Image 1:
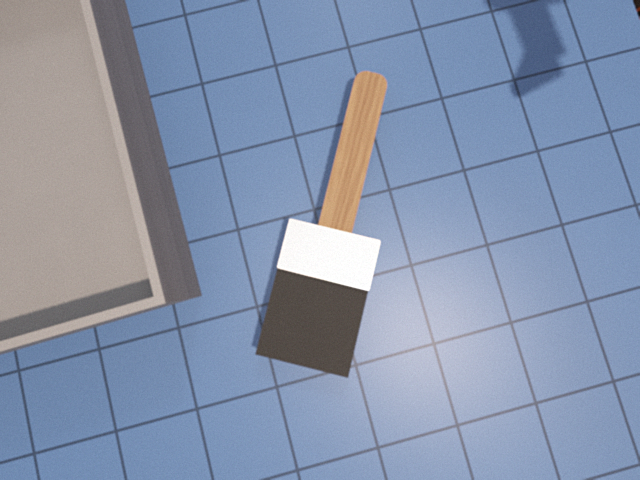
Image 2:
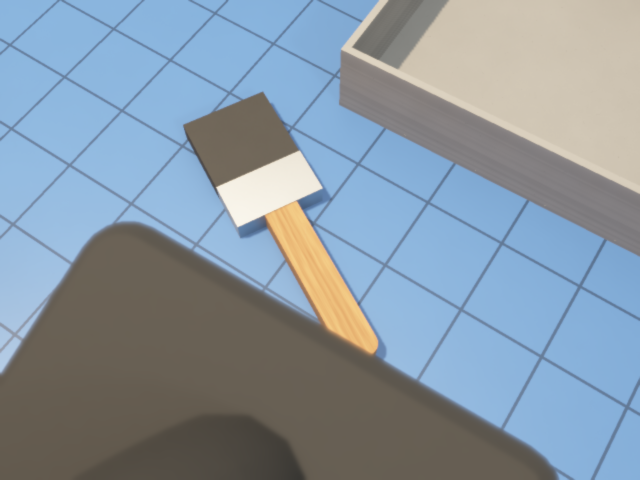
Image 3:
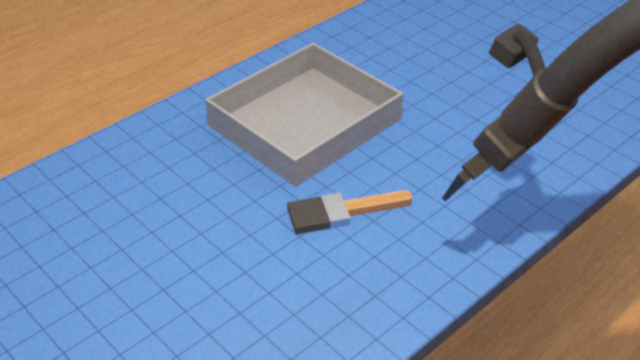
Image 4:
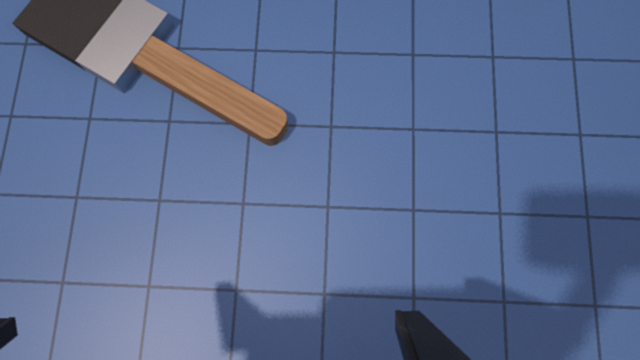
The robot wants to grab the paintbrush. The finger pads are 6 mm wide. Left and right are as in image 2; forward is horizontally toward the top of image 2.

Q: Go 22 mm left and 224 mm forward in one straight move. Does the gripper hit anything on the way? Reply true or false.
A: false
